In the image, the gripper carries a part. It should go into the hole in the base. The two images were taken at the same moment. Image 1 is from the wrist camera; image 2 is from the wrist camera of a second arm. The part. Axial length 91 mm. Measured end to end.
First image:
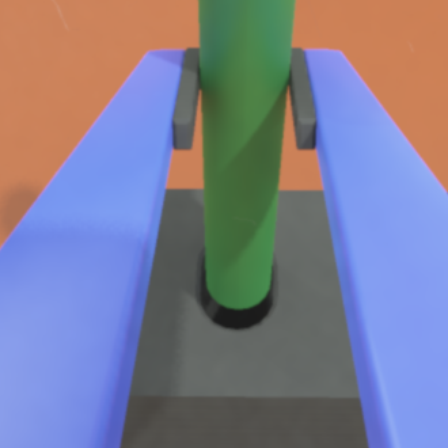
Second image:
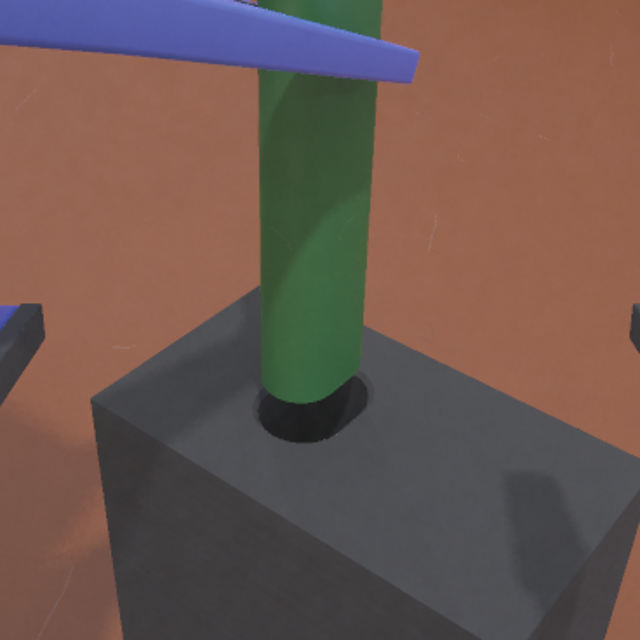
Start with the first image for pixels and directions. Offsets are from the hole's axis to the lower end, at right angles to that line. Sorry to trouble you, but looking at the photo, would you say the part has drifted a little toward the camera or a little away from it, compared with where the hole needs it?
toward
